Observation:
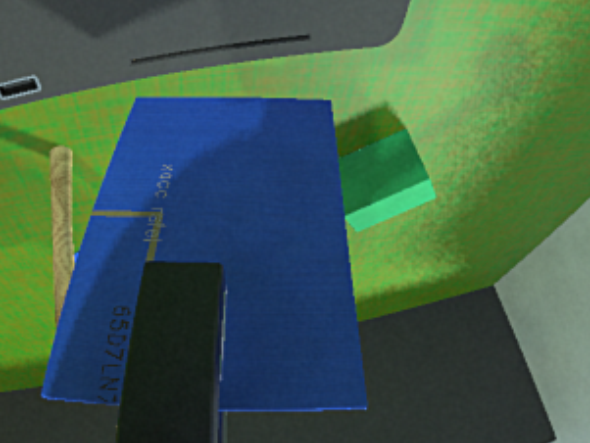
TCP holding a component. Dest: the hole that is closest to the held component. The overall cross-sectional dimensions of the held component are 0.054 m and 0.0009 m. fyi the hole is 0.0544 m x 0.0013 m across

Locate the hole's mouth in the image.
[221, 48]
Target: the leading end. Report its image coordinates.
[232, 97]
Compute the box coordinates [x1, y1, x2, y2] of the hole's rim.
[134, 36, 306, 64]
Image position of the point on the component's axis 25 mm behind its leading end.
[222, 156]
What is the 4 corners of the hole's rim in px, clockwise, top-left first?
[134, 60], [306, 36], [305, 39], [134, 64]
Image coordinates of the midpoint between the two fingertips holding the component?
[190, 291]
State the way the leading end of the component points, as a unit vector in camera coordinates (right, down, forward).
[-0.10, -0.72, 0.69]
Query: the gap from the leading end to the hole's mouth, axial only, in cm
2.08
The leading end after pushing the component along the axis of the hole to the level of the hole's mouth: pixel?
[220, 47]
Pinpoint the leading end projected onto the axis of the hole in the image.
[232, 98]
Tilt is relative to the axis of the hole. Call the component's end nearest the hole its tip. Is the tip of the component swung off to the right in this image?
Yes.
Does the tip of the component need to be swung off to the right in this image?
No.
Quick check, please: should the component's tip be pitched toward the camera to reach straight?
Yes
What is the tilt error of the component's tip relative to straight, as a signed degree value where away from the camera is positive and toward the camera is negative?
+17°
